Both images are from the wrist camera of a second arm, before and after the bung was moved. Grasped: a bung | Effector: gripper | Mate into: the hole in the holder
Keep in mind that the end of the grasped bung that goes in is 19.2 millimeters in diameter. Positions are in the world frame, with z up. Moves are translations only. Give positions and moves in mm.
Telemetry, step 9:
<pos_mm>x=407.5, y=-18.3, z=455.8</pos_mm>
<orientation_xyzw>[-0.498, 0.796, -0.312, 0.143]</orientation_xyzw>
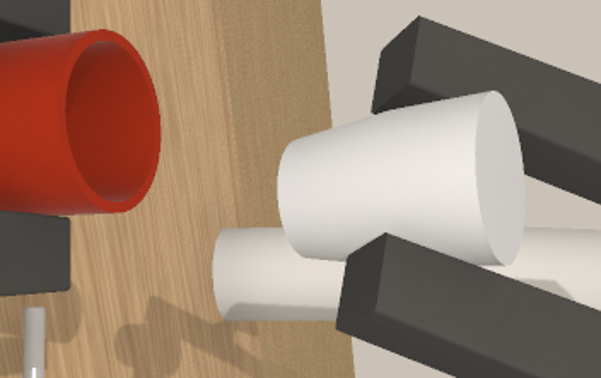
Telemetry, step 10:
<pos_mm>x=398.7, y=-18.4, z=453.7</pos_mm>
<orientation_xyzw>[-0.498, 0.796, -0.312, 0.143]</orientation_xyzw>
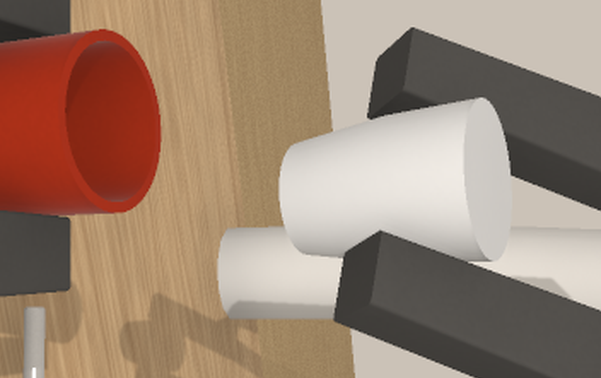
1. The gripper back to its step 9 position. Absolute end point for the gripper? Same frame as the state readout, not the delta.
x=407.5, y=-18.3, z=455.8
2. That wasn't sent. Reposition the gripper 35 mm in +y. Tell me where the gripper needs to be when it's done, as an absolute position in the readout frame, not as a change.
x=398.7, y=16.6, z=453.7
